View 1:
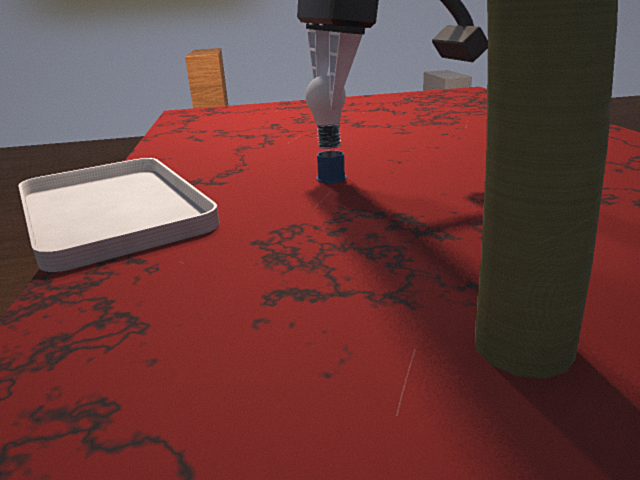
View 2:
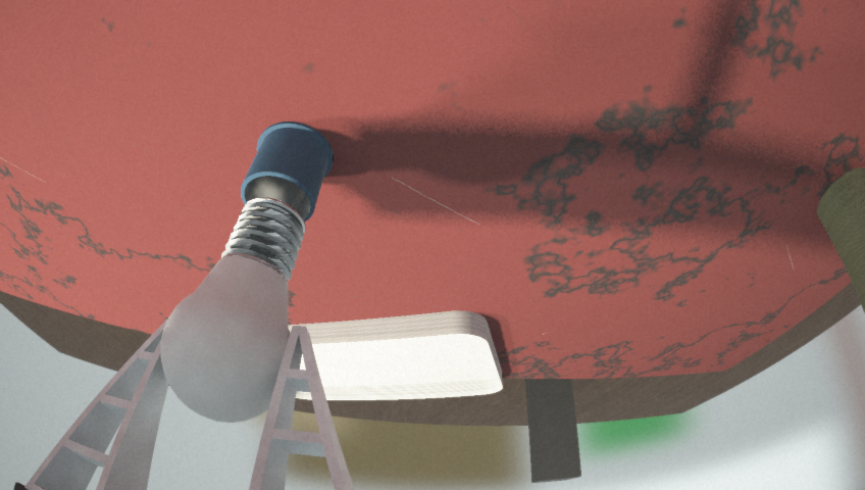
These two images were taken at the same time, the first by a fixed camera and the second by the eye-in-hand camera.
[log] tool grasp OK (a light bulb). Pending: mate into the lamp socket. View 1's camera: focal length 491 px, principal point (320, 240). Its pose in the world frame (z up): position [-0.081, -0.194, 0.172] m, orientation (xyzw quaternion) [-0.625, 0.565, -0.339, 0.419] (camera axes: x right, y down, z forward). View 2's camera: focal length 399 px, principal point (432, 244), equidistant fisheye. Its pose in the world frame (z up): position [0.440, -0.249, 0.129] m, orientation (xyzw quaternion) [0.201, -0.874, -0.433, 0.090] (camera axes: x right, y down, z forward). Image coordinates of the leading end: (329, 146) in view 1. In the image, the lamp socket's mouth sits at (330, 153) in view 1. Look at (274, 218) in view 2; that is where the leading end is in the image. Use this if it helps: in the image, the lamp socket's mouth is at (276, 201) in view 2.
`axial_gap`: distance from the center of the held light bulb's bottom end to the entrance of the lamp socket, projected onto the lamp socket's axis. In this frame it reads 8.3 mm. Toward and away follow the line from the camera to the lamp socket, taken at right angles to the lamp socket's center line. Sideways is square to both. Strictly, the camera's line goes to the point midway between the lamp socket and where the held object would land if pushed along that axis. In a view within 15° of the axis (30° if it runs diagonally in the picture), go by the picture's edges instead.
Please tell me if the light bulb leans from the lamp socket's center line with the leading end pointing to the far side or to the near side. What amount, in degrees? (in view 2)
near side, 3°
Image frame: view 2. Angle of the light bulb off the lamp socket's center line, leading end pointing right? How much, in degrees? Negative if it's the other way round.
+3
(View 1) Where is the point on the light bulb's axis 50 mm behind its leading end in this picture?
(325, 100)
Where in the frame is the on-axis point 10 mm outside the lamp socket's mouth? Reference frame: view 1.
(330, 144)
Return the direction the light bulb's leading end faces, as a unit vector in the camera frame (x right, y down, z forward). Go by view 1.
[0.09, 0.93, 0.36]
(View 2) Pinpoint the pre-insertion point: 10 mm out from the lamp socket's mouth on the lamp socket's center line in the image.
(269, 221)
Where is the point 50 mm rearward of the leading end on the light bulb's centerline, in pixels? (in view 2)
(230, 342)
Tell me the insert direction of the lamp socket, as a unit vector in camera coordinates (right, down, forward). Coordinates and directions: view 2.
[0.02, -0.79, 0.61]
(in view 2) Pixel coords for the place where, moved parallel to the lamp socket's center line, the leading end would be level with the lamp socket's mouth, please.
(280, 202)
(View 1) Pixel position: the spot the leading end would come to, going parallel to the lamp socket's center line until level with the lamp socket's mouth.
(330, 154)
